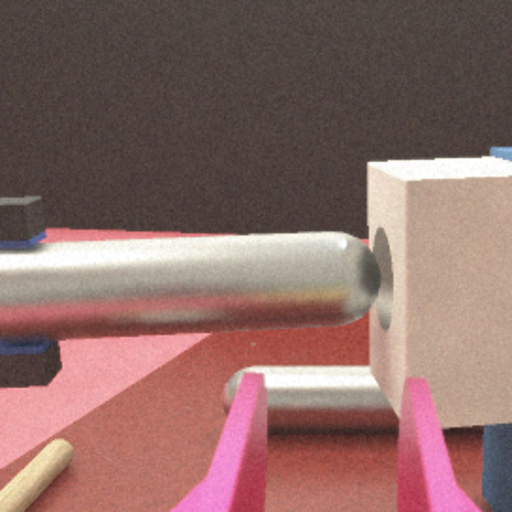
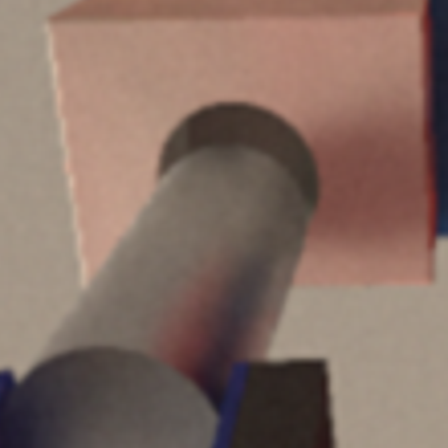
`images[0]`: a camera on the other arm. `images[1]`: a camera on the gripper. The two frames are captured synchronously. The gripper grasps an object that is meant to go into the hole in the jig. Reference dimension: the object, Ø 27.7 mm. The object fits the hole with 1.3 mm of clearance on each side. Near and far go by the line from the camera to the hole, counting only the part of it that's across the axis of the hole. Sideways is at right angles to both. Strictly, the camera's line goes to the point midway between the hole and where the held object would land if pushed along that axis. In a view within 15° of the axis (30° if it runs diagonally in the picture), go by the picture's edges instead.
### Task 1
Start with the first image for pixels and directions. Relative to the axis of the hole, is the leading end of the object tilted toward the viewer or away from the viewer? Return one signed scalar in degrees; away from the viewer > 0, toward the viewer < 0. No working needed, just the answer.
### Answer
-1
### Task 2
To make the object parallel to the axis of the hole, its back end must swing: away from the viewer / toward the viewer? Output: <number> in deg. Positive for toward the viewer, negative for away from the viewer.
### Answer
1
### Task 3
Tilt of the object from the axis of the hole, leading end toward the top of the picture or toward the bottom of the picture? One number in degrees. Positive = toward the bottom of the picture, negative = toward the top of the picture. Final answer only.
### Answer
1
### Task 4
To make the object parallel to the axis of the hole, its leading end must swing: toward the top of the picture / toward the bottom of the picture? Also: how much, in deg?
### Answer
1° up
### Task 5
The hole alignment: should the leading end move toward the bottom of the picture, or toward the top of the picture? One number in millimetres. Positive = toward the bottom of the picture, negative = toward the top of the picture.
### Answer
1
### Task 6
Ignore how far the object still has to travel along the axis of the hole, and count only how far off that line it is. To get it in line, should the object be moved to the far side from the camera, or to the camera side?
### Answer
To the camera side, 3 mm.
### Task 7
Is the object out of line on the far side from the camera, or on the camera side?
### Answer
On the far side from the camera, 3 mm.
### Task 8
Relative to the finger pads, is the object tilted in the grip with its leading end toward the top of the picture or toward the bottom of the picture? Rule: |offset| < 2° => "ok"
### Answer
ok
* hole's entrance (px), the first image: (382, 278)
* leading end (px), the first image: (379, 277)
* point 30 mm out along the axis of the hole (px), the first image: (279, 284)
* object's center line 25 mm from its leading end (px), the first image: (294, 281)
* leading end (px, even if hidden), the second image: (241, 201)
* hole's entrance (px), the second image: (238, 182)
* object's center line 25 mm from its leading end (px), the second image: (220, 242)
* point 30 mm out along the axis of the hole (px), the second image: (213, 228)
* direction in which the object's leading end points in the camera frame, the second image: [-0.02, -0.44, 0.90]
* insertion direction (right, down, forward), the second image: [-0.03, -0.43, 0.90]
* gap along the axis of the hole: 0 mm
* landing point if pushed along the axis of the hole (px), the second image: (241, 200)
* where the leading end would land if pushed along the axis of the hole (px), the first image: (379, 277)
